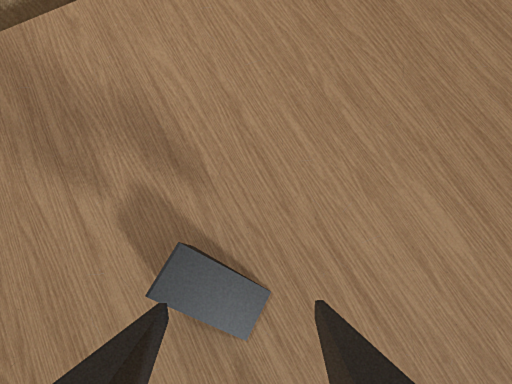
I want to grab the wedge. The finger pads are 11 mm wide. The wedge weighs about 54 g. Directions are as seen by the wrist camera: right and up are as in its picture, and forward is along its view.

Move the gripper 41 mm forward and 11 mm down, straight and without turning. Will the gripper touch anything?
Yes.

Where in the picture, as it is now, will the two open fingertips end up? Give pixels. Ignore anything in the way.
(188, 300) and (302, 298)

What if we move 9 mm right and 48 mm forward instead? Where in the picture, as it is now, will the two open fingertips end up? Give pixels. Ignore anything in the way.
(203, 281) and (313, 279)

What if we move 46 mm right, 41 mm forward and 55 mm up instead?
(254, 204) and (368, 202)
